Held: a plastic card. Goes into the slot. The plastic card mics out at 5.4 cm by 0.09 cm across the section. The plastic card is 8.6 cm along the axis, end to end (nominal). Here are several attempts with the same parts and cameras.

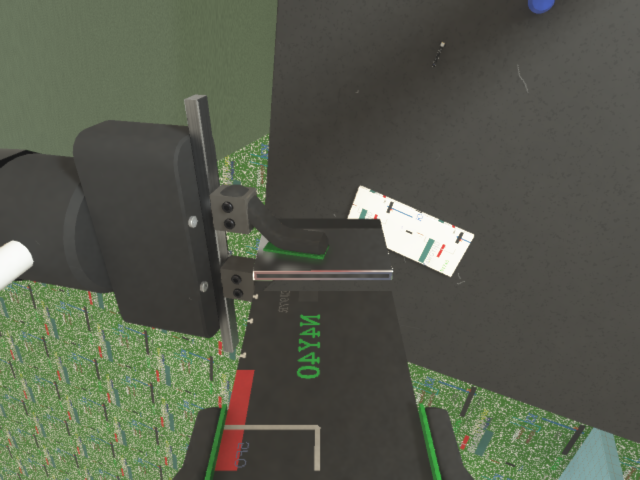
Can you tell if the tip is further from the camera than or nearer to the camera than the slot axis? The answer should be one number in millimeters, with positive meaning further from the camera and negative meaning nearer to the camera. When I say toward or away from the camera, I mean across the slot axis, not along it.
0.0
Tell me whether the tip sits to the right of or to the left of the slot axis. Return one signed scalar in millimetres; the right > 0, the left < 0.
0.0
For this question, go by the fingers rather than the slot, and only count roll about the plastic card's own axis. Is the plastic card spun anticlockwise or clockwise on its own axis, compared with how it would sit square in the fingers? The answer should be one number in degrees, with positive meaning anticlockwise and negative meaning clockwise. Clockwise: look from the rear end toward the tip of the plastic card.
0.0
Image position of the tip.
(322, 291)
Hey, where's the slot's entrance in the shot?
(322, 276)
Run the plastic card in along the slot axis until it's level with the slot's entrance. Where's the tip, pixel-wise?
(322, 276)
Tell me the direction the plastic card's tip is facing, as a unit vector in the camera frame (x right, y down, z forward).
[0.00, -0.51, 0.86]

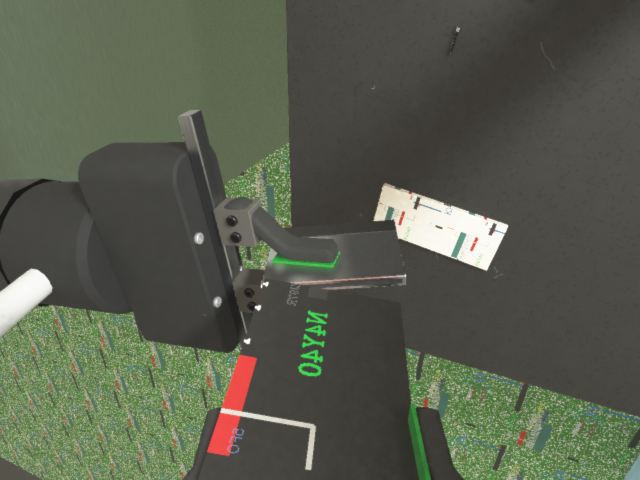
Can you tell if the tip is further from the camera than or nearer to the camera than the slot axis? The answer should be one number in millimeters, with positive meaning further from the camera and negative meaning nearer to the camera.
+0.5
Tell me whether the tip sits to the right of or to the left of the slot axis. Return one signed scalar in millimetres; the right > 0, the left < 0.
0.0
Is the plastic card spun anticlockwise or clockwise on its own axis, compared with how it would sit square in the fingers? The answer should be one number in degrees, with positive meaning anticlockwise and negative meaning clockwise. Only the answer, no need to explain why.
-9.2
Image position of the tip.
(332, 290)
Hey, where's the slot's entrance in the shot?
(332, 285)
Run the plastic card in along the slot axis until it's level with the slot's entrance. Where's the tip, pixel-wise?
(332, 286)
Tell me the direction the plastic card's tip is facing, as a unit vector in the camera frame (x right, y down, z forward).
[0.08, -0.51, 0.85]

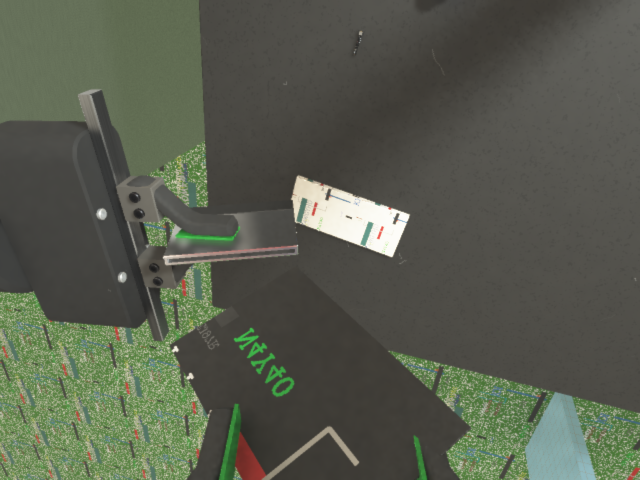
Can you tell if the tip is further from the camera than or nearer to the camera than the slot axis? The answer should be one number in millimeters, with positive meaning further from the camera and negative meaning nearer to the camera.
-1.0
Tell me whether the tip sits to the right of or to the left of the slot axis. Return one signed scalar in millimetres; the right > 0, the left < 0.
+3.9
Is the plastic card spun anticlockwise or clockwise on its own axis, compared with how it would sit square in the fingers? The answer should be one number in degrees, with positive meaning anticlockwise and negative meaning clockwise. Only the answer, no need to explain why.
+13.1
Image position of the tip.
(236, 303)
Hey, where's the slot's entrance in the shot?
(231, 255)
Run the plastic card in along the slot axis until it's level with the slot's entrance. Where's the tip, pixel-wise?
(241, 254)
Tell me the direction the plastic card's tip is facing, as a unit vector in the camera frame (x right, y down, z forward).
[-0.57, -0.45, 0.69]
